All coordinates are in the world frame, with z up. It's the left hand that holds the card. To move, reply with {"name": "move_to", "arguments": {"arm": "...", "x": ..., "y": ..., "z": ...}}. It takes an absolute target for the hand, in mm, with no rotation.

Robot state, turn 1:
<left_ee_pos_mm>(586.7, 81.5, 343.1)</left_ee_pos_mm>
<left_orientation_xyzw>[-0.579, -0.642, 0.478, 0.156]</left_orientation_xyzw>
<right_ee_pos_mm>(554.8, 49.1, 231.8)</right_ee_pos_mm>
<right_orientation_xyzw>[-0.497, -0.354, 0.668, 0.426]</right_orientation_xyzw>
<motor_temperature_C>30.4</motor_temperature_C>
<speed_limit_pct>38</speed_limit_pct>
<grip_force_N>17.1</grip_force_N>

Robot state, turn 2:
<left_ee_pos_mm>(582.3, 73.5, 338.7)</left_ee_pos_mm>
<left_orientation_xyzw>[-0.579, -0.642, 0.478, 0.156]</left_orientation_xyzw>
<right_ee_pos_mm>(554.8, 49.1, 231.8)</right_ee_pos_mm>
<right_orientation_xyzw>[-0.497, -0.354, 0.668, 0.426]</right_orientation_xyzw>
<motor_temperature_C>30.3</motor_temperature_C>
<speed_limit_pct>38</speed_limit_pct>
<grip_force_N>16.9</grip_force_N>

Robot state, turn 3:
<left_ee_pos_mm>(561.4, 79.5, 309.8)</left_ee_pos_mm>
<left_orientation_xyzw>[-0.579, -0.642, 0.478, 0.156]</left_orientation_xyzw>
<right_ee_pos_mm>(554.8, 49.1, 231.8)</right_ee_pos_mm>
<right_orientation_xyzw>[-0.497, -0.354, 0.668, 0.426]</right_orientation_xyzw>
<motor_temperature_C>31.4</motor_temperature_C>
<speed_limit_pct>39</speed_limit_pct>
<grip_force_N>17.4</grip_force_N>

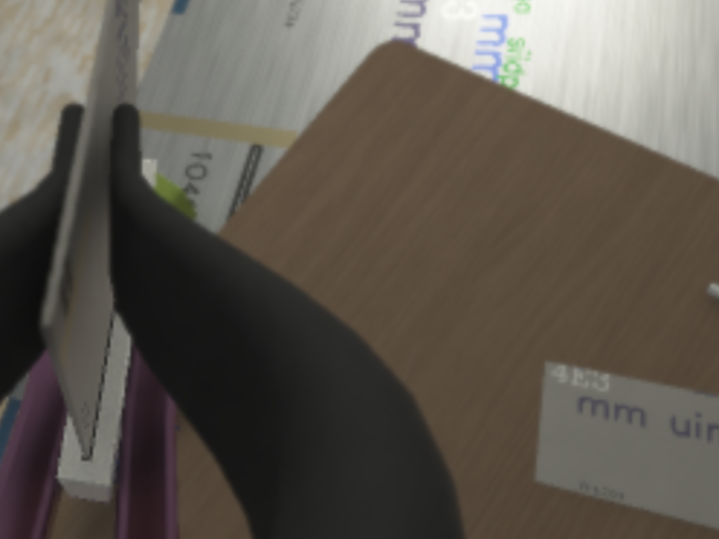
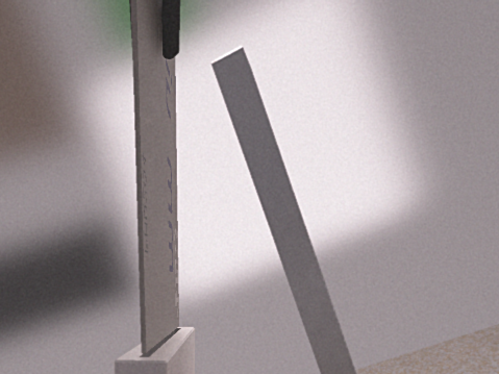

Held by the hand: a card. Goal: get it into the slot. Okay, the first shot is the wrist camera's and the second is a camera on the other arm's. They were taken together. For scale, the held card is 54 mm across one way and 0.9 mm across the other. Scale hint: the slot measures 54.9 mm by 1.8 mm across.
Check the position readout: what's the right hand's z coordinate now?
231.8 mm
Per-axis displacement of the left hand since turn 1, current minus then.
(-25.3, -2.0, -33.3)
